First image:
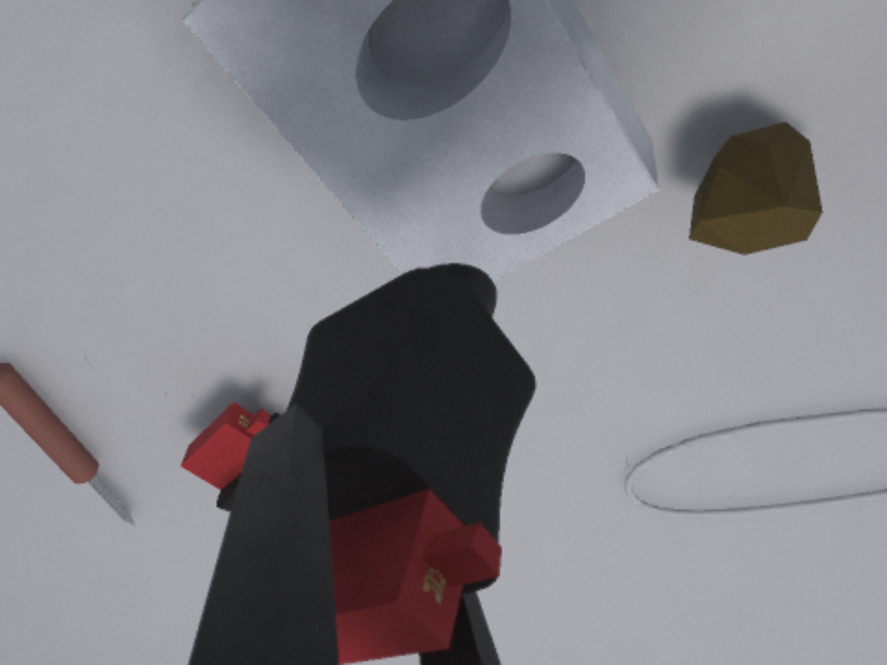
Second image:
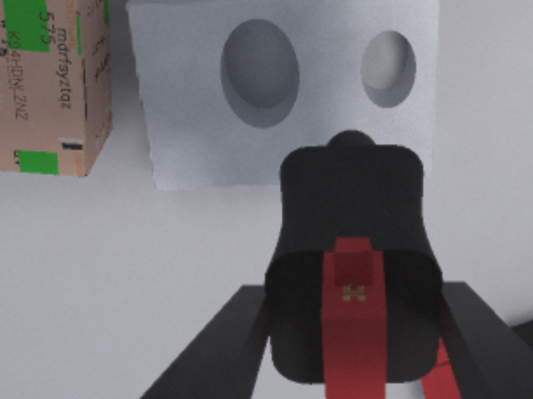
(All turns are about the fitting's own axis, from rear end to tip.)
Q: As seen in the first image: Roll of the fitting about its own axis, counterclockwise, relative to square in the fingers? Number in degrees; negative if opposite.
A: 0
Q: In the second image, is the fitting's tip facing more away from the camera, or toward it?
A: away
